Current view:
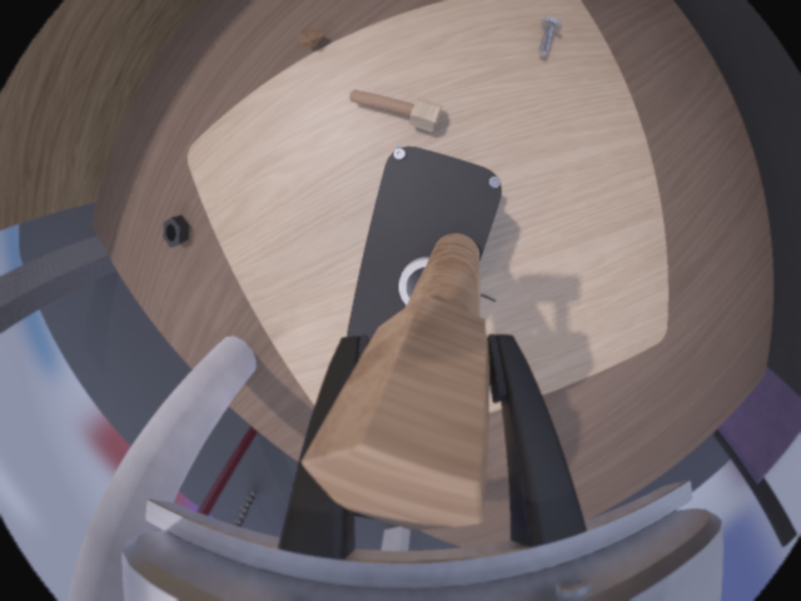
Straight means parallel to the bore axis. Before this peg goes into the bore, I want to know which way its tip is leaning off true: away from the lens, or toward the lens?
Toward the lens
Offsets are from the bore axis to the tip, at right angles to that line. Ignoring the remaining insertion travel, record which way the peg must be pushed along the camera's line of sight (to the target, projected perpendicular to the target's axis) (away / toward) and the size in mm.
Away, 15.2 mm
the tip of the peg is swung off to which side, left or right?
right
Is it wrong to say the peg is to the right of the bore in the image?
No
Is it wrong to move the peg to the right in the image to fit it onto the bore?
Yes
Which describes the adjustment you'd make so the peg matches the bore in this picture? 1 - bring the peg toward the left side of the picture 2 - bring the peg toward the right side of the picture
1
